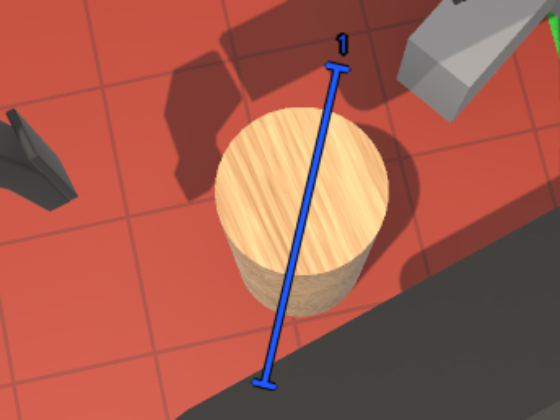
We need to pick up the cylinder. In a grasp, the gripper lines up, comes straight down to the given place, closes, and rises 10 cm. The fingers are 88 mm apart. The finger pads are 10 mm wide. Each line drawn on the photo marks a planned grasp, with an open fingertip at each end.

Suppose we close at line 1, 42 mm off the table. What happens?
It's held firmly, and lifts cleanly.
